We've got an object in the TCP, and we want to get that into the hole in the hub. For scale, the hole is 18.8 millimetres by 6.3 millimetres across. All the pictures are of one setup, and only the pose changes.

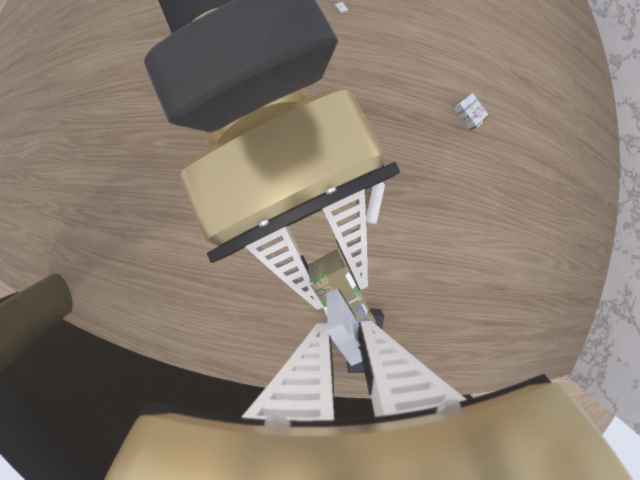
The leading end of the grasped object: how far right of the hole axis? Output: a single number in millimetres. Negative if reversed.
-0.5
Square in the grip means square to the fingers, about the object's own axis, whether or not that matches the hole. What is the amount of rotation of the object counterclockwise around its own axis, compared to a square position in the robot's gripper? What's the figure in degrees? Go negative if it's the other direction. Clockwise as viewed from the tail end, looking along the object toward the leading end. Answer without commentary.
27.5
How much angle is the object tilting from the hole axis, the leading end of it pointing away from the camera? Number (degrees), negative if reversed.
-1.1
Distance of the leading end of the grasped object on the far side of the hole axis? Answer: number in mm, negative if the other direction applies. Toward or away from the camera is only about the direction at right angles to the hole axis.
-2.6
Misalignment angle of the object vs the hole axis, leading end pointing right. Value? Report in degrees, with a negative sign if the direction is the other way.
5.1
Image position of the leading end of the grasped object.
(341, 306)
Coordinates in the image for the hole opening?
(342, 307)

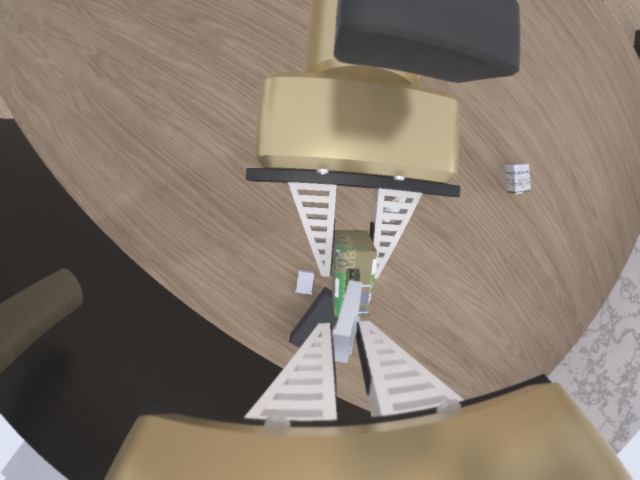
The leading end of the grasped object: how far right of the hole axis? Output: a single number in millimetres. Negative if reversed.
0.1
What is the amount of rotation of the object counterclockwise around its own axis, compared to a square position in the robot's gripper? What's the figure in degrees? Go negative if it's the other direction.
-0.3
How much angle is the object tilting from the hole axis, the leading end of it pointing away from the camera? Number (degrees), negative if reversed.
-10.6
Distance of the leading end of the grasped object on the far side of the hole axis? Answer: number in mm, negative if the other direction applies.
-0.2
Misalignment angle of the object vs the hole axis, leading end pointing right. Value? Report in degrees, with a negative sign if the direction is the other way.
18.9
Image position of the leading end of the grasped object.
(354, 295)
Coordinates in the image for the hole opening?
(352, 287)

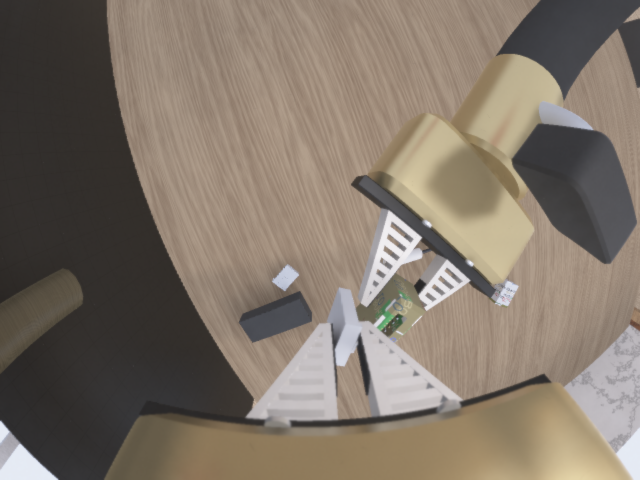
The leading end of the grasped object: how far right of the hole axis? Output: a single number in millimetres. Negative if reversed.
-21.3
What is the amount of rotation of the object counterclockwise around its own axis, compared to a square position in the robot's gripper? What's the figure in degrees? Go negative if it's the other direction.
-17.3
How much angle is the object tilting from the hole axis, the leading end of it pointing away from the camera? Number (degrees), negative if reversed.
1.6
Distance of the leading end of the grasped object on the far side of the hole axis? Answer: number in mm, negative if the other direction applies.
-20.2
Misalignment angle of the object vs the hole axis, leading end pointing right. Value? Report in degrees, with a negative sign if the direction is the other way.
-4.0
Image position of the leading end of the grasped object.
(338, 305)
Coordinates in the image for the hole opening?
(389, 329)

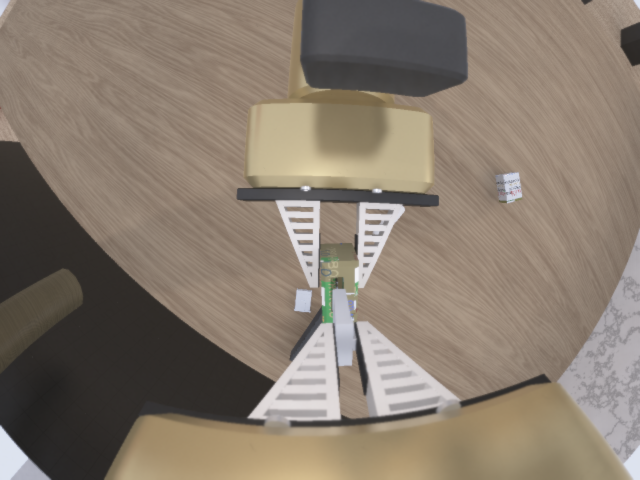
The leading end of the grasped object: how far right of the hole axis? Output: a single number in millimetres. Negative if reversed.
0.0
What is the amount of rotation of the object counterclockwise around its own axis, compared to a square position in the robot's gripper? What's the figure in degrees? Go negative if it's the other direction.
0.0
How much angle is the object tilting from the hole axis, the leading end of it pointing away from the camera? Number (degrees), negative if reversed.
0.0
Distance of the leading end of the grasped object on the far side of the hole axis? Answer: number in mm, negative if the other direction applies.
0.0
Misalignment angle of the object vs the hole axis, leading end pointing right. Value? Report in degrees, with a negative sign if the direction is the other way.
0.0
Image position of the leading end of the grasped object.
(338, 306)
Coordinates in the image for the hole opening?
(337, 295)

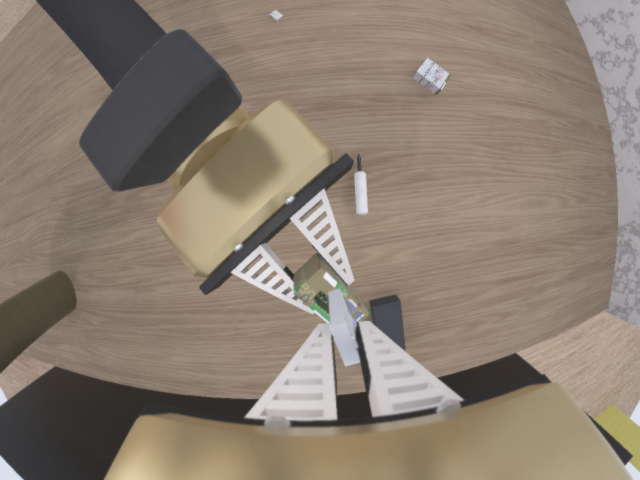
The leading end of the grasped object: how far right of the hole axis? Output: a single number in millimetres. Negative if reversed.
4.2
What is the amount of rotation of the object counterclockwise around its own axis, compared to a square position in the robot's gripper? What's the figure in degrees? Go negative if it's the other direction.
17.2
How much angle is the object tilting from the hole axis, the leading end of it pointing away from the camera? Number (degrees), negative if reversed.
-3.0
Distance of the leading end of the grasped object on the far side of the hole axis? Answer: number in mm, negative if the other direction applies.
-2.1
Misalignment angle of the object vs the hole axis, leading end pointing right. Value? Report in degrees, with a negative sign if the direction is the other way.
5.7
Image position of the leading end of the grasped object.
(340, 306)
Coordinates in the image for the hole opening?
(330, 307)

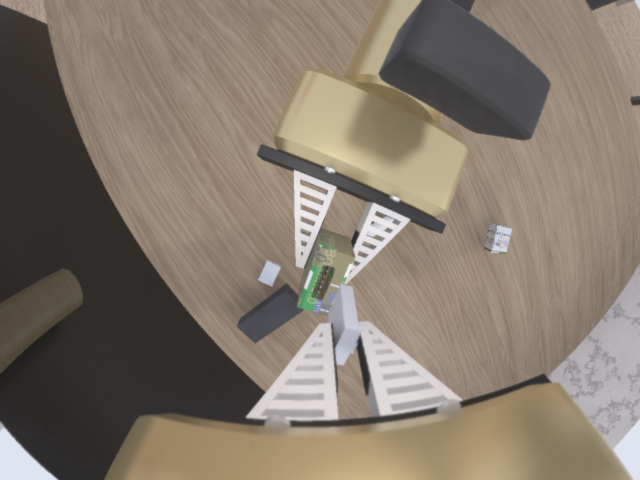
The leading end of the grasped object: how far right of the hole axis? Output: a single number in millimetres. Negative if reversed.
7.1
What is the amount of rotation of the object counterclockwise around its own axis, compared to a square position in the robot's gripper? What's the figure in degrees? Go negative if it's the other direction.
-17.1
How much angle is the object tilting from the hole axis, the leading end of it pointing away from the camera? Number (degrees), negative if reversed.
-4.8
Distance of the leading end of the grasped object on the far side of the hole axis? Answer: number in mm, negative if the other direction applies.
2.6
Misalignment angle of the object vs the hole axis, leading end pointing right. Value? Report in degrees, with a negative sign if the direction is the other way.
0.9
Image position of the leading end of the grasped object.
(340, 301)
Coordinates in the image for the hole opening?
(322, 283)

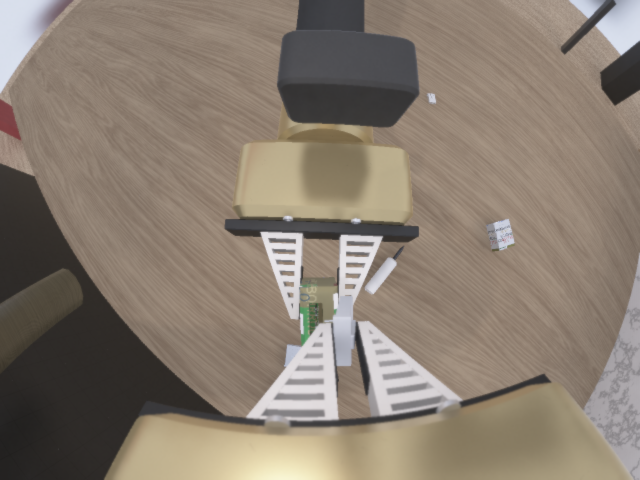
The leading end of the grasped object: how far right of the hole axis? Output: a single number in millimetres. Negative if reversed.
14.1
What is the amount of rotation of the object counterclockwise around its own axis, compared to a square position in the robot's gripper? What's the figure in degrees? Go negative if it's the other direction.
0.3
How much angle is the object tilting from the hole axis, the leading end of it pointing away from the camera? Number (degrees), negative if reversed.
-3.0
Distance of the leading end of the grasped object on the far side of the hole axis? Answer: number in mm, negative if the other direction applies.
-2.8
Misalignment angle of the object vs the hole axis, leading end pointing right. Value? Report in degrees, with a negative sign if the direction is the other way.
9.3
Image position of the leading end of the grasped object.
(346, 315)
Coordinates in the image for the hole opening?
(316, 322)

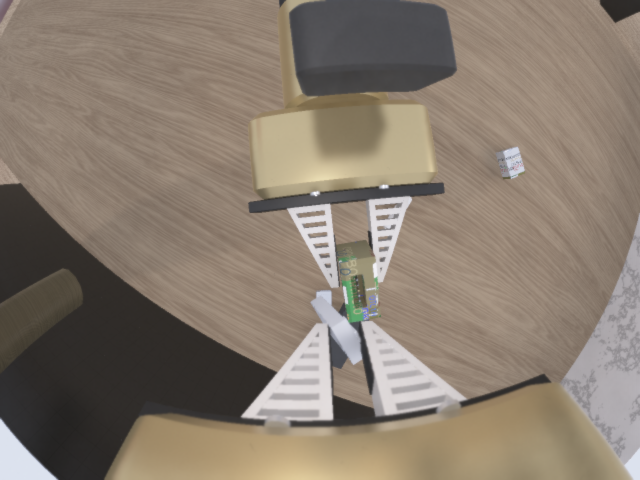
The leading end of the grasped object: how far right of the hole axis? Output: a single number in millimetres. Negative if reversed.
-17.2
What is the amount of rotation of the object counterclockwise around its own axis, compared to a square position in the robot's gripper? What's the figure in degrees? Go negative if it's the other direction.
25.5
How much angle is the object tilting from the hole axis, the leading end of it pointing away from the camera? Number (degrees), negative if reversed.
5.7
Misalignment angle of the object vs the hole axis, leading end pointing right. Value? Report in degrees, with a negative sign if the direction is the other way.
-19.0
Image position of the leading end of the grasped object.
(324, 314)
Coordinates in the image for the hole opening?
(359, 292)
